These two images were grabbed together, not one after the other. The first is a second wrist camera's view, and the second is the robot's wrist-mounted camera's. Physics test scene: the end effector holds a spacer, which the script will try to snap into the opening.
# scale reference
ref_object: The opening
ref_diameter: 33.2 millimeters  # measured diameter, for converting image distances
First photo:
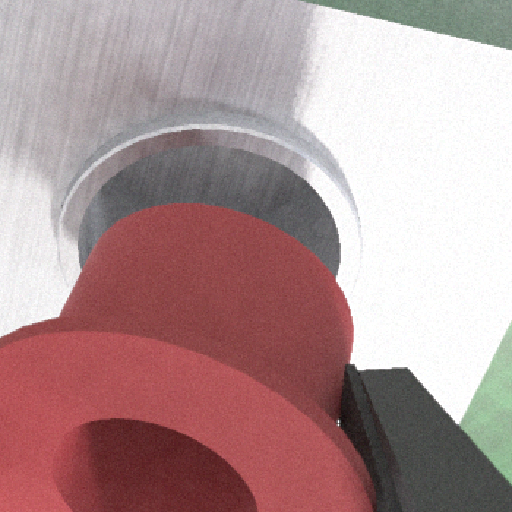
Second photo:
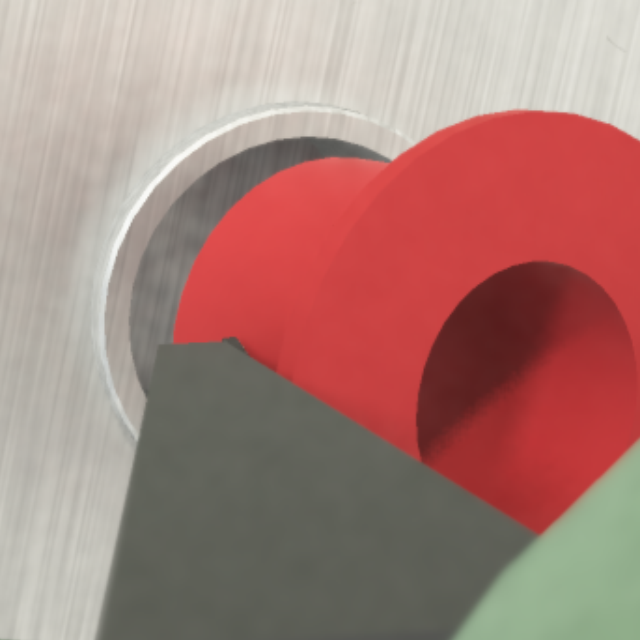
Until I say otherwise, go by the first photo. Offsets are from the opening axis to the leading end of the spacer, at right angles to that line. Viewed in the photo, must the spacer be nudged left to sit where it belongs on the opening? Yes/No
Yes
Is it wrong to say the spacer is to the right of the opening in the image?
No
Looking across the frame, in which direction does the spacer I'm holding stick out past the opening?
To the right.
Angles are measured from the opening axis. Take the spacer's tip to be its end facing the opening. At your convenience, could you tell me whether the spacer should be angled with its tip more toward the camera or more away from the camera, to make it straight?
Away
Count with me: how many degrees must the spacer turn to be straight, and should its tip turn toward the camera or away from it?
4 degrees, away from the camera.
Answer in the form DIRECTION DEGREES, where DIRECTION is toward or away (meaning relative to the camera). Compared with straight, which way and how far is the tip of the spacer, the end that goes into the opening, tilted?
toward 4
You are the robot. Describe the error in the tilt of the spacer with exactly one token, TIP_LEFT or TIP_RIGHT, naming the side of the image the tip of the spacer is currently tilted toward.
TIP_RIGHT
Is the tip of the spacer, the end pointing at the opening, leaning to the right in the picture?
Yes
